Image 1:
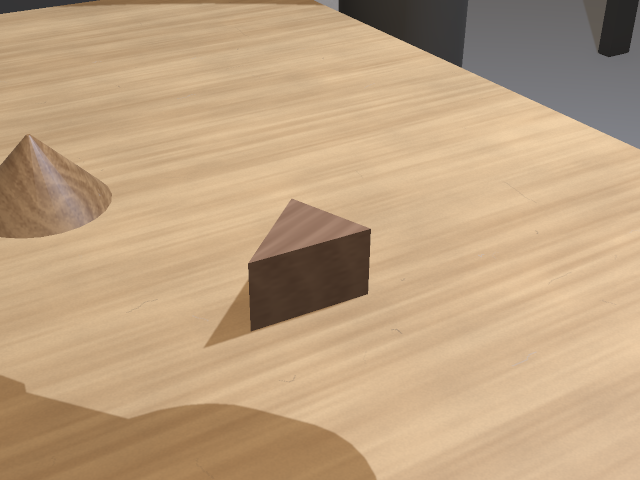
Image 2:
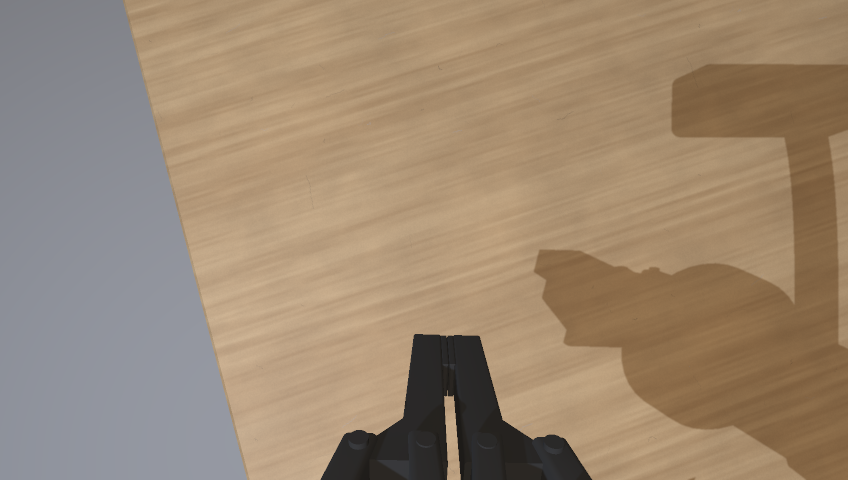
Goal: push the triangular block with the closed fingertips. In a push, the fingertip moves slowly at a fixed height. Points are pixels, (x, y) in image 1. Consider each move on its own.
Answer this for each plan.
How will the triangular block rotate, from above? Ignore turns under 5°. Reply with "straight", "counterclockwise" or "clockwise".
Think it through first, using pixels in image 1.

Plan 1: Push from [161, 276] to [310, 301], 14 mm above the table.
Center of mass: [304, 262]
Looking along the push, its line passes 23 mm right of the center of mass.
Pushing on the right turns it counterclockwise.
Answer: counterclockwise

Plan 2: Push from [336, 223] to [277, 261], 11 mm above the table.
Center of mass: [304, 262]
Looking along the push, its line passes 9 mm right of the center of mass.
Pushing on the right turns it counterclockwise.
Answer: counterclockwise

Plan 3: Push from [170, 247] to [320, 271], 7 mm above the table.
Center of mass: [304, 262]
Looking along the push, its line passes 5 mm left of the center of mass.
Pushing on the left turns it clockwise.
Answer: clockwise

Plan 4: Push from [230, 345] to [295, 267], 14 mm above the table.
Center of mass: [304, 262]
The line of the push goes through the center of mass.
The fingertip meets that side 52° from head-on, so it slides along it, and the force ends up left of the center of mass.
That turns it clockwise.
Answer: clockwise

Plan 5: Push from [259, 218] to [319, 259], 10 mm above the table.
Center of mass: [304, 262]
Looking along the push, its line passes 8 mm left of the center of mass.
Pushing on the left turns it clockwise.
Answer: clockwise

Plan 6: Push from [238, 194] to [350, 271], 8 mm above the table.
Center of mass: [304, 262]
Looking along the push, its line passes 13 mm left of the center of mass.
Pushing on the left turns it clockwise.
Answer: clockwise
